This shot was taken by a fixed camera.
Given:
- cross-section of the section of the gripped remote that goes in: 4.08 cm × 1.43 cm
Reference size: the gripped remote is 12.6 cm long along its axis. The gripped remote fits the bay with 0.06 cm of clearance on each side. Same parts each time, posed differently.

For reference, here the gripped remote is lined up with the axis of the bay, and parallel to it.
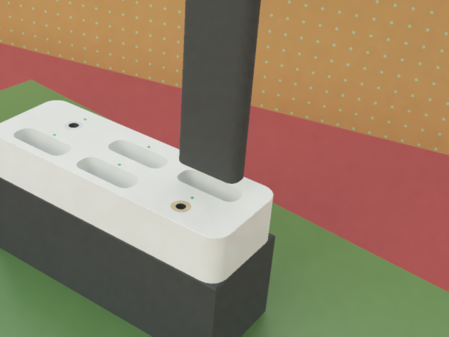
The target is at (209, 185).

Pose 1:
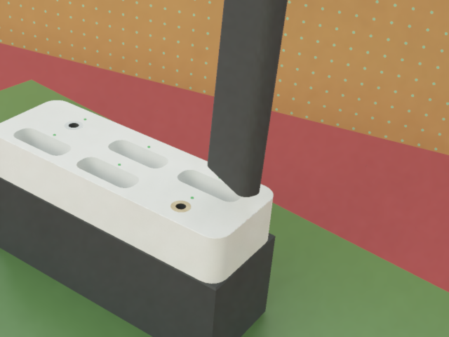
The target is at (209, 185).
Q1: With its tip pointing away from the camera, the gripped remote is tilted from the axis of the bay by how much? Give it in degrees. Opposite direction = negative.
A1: -2

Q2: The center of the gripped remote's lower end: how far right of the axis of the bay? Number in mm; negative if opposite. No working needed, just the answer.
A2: 13

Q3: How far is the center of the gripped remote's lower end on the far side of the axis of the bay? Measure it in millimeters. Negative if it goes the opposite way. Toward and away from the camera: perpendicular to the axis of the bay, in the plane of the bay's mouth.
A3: -13

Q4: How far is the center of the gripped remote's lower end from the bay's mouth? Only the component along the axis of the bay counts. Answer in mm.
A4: 14 mm

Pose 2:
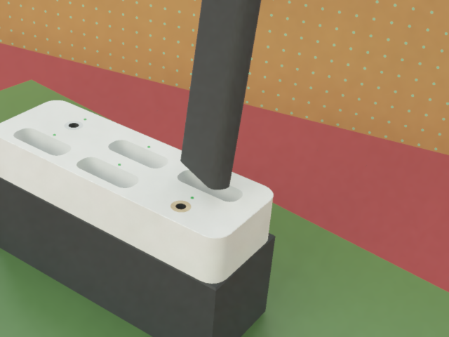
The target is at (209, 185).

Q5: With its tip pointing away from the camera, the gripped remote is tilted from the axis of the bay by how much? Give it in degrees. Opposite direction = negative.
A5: -6

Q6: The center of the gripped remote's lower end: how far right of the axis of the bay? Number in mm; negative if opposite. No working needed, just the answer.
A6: -4

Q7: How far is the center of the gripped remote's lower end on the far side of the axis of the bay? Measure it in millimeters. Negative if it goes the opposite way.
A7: -2

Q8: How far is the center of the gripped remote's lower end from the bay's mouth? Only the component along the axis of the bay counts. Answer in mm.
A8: 9 mm

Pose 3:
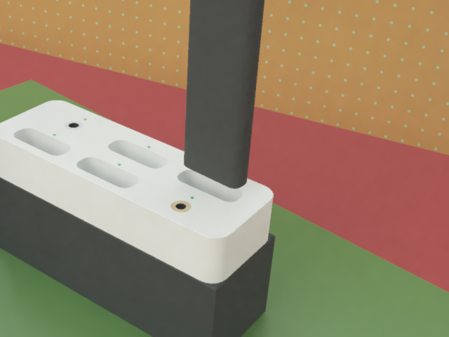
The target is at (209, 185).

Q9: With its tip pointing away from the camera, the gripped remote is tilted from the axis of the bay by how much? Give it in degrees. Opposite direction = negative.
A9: 0

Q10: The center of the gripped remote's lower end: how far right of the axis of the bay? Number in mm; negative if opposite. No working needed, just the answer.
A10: 2

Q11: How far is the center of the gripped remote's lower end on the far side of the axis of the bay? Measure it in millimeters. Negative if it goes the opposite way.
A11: 1

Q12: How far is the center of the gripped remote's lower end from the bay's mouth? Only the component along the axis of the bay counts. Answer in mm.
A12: 8 mm

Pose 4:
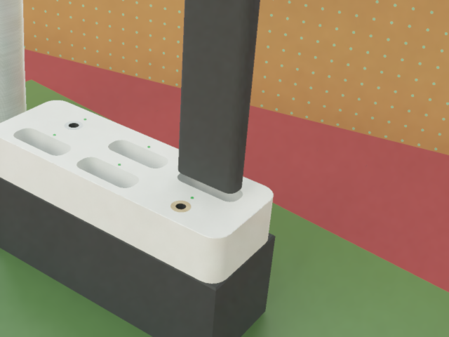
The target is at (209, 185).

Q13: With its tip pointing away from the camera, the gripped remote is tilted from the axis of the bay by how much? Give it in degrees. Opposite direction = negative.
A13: 0

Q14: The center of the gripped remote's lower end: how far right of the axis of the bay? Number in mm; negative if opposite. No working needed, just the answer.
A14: 0

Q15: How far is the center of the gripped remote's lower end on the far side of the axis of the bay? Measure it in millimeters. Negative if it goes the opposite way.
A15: 0

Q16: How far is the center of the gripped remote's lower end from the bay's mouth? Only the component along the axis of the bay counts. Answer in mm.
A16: 5 mm

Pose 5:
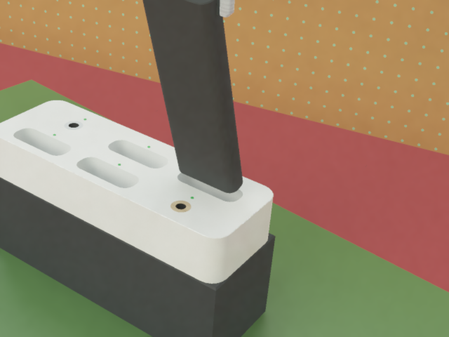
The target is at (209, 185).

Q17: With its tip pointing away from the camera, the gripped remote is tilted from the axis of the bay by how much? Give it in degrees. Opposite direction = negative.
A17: 15

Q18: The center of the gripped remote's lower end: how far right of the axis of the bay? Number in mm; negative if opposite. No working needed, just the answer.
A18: 0

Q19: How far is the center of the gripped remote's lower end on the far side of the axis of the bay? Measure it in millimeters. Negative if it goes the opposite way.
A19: 0

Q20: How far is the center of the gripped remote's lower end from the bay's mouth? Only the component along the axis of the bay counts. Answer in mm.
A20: 7 mm

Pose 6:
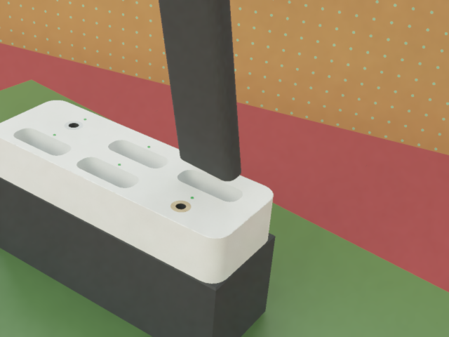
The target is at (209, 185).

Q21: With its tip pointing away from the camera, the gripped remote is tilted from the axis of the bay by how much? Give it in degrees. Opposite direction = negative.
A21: 9

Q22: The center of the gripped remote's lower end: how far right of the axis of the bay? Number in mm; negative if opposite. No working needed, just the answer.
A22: -1

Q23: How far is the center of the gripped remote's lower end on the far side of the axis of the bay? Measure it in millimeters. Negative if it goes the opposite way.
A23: 3

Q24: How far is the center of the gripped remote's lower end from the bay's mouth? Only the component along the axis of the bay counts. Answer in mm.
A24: 13 mm
